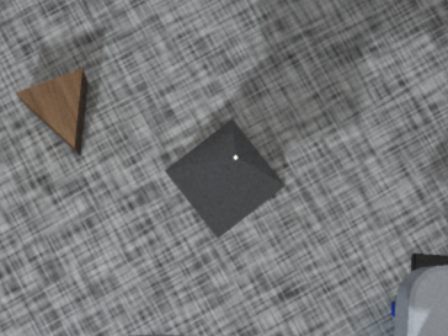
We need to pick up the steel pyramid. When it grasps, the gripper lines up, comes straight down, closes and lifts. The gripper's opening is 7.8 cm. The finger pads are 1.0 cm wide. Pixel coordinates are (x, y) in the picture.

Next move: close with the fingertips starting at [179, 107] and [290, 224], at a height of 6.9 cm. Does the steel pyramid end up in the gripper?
Yes.
